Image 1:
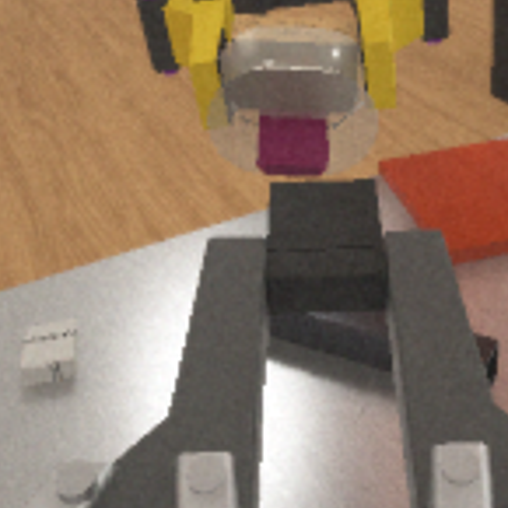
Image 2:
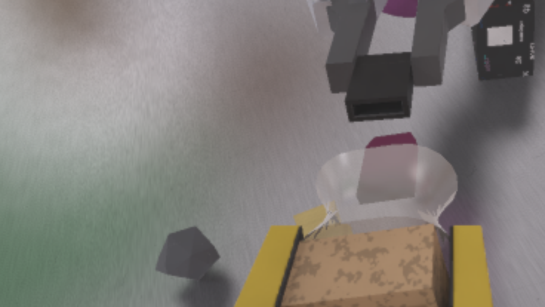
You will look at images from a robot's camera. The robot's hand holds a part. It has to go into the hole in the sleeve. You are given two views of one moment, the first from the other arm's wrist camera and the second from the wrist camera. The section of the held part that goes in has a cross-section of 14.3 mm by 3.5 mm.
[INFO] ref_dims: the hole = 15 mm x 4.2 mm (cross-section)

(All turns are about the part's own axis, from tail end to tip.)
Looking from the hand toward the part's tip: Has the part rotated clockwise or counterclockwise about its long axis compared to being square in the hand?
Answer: Counterclockwise
